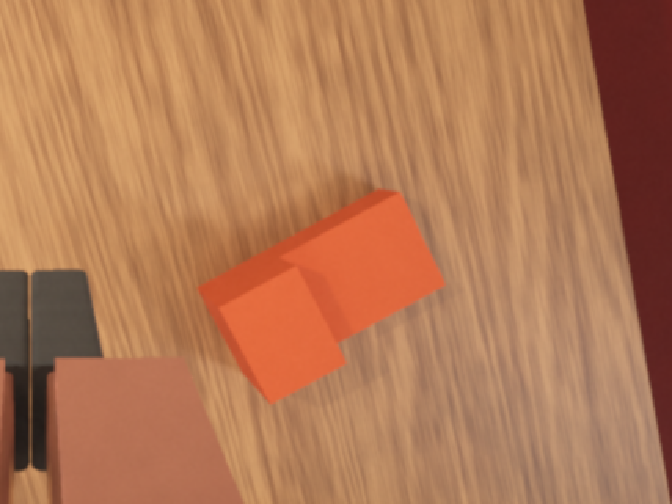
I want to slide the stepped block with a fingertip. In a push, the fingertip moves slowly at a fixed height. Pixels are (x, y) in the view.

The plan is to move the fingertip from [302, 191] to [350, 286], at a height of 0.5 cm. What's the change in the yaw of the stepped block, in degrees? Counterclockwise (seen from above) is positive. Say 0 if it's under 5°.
-24
